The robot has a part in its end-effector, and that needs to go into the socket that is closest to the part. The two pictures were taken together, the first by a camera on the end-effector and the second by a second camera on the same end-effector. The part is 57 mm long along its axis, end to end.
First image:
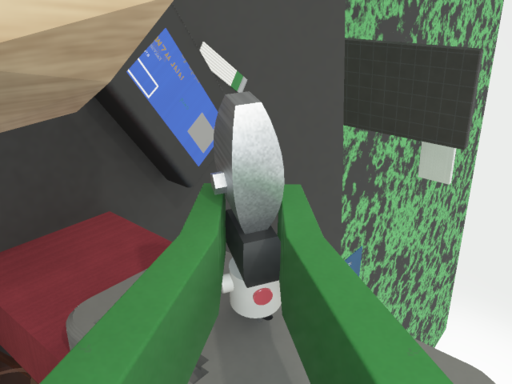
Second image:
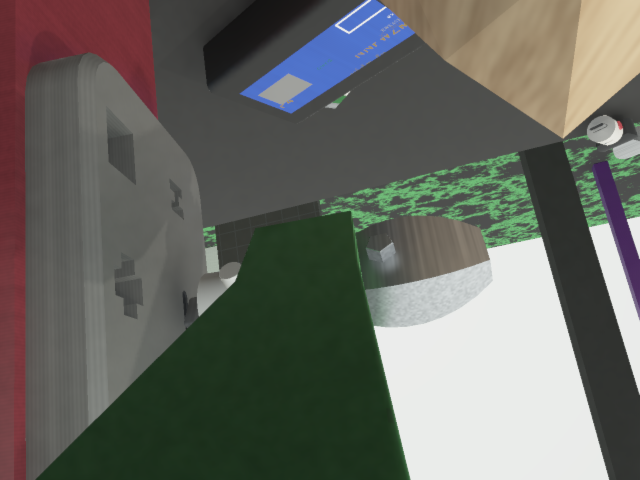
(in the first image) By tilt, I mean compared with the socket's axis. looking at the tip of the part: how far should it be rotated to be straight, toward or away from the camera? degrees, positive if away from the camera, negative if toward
-5°
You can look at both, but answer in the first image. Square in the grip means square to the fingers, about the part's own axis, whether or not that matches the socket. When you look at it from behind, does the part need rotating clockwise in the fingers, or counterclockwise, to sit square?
clockwise
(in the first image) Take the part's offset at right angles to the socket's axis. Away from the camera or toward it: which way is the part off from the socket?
toward
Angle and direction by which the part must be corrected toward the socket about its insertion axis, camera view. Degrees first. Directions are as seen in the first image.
33° counterclockwise
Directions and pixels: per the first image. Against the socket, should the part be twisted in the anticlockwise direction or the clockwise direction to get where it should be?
anticlockwise
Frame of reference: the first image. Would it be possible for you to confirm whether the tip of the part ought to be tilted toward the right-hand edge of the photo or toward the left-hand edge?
It ought to be tilted toward the left-hand edge.
